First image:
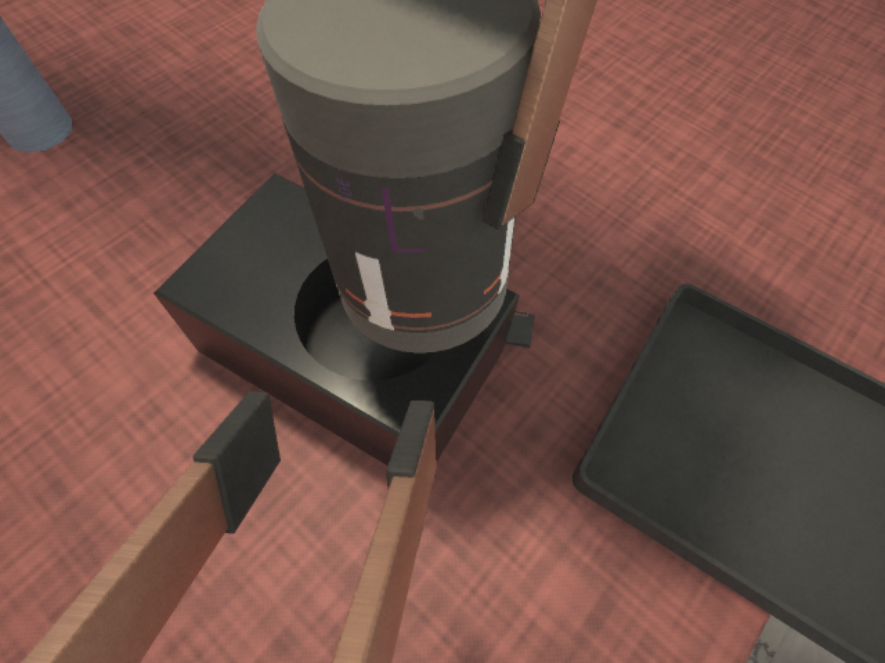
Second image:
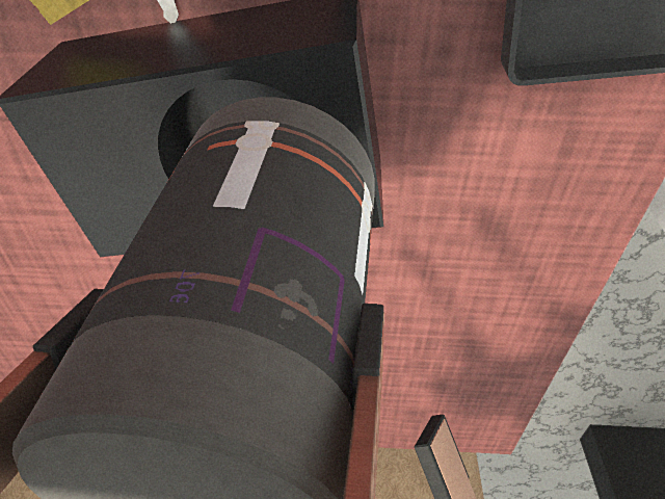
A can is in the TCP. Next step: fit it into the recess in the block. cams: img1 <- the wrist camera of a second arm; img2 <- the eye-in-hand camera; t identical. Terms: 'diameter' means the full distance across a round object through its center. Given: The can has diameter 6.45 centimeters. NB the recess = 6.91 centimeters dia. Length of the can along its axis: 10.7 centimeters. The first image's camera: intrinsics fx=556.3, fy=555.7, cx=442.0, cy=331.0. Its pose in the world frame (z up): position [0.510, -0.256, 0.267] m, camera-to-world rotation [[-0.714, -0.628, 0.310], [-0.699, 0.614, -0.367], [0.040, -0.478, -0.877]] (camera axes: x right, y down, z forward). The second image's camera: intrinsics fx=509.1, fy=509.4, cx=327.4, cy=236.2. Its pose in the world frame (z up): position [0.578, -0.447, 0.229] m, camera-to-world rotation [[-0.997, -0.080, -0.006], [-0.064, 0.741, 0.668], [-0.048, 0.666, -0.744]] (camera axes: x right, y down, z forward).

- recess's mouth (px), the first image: (374, 307)
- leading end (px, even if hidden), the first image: (423, 282)
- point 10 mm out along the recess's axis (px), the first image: (373, 295)
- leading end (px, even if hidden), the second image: (282, 180)
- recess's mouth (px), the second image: (244, 161)
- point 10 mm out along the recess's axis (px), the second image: (240, 175)
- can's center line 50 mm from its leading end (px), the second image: (247, 288)
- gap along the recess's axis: 26.7 mm
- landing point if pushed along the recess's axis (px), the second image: (290, 139)
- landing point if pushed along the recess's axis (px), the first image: (422, 317)
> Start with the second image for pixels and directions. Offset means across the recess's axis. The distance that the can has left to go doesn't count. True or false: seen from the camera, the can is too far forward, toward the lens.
True
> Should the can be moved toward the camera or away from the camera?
away from the camera
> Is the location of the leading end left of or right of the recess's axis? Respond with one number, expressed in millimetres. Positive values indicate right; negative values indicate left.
14.9
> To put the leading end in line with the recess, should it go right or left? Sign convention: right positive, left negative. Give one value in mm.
-14.9
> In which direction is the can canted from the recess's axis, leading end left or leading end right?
right
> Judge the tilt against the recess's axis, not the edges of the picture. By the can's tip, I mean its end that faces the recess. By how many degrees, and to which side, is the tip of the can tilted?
4° to the right
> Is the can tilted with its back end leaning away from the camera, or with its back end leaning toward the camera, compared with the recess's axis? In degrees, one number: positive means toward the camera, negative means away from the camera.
-2
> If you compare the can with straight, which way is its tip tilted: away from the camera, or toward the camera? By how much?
Toward the camera, 2 degrees
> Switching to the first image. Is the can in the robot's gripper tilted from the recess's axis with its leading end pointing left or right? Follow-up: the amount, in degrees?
right, 4 deg
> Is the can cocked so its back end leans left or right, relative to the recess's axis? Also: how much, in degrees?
left, 4 deg
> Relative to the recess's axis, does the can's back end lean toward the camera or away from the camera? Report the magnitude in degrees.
away, 2 deg
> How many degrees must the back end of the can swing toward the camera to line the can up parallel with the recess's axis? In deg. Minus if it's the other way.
2
